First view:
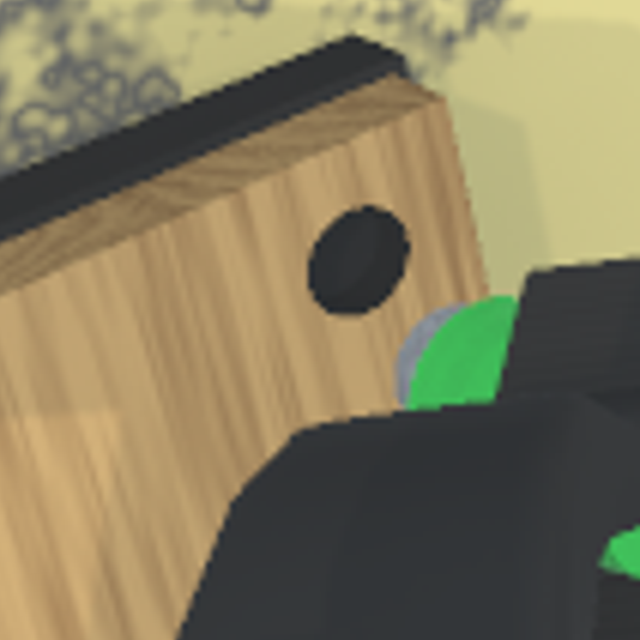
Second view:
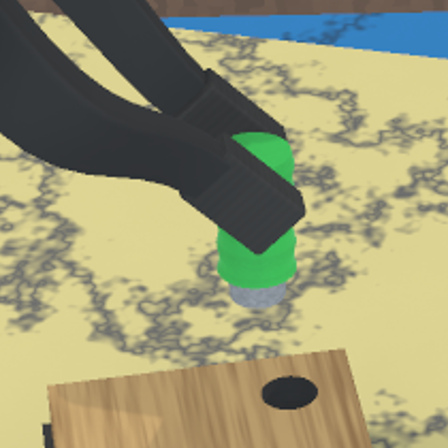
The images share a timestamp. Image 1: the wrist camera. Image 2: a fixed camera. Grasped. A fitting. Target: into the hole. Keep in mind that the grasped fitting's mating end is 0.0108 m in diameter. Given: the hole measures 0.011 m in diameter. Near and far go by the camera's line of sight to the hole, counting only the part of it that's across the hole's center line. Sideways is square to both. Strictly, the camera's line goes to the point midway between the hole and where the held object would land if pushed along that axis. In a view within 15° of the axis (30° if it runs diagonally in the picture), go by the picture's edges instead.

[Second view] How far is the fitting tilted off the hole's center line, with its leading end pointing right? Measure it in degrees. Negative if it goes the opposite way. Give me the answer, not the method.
-1
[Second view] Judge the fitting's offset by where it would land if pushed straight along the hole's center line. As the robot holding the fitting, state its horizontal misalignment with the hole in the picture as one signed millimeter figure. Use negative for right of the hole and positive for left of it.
+5 mm
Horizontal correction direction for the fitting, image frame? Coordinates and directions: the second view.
right
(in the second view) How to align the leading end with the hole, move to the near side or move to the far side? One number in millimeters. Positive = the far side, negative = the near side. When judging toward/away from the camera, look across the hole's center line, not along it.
0
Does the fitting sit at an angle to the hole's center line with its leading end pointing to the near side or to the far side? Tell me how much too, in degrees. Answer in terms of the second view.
1 deg to the near side
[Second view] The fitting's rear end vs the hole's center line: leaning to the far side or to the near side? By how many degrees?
1 deg to the far side
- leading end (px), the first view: (446, 363)
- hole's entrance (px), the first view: (359, 261)
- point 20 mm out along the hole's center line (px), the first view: (471, 325)
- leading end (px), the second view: (257, 293)
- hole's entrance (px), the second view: (289, 392)
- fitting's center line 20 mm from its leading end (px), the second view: (255, 204)
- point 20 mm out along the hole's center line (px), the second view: (285, 308)
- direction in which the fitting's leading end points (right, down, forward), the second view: [-0.03, 0.86, 0.51]
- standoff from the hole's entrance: 24 mm
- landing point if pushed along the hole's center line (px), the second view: (263, 395)
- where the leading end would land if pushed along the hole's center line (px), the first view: (312, 282)
